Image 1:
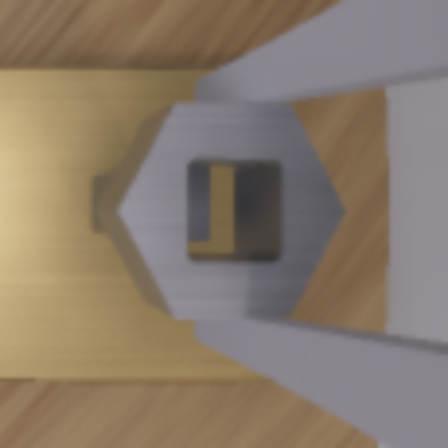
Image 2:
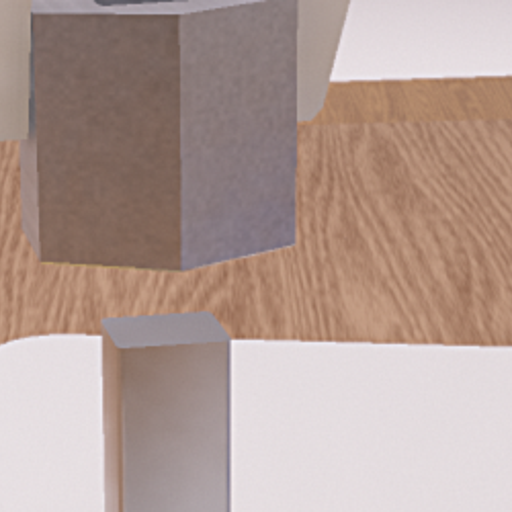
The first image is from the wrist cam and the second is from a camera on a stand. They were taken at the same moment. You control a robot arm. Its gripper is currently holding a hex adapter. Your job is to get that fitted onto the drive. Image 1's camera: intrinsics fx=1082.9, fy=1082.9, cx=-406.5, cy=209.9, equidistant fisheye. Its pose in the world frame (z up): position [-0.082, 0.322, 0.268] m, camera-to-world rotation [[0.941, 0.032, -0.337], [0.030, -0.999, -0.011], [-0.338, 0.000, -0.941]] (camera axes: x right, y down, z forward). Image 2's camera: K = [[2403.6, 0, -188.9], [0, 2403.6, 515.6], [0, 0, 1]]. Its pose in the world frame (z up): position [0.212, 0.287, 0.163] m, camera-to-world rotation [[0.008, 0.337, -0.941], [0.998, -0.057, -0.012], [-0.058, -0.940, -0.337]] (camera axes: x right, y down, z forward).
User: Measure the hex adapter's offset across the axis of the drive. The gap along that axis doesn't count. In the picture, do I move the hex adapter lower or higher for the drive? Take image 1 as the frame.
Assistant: Move it higher in the picture.
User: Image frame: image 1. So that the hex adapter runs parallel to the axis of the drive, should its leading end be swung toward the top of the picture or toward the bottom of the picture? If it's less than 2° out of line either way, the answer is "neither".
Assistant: neither
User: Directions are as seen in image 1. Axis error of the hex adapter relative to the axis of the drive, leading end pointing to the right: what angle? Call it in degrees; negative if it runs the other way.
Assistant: 0
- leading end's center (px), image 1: [194, 210]
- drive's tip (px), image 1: [173, 202]
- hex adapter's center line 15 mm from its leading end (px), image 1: [215, 210]
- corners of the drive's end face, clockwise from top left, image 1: [136, 162], [210, 162], [210, 242], [136, 242]
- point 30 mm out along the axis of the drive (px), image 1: [214, 201]
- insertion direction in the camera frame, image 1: [0.34, 0.00, 0.94]
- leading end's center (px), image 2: [155, 239]
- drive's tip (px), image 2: [164, 329]
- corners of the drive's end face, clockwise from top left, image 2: [99, 318], [210, 311], [233, 340], [117, 348]
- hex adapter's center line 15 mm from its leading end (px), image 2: [153, 102]
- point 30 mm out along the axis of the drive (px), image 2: [162, 59]
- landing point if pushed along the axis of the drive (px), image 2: [156, 332]
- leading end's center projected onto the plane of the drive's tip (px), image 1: [180, 210]
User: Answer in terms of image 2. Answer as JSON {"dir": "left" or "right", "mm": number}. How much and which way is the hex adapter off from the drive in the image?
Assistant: {"dir": "left", "mm": 1.0}
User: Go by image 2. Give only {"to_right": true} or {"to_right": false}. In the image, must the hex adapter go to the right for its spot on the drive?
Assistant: {"to_right": true}
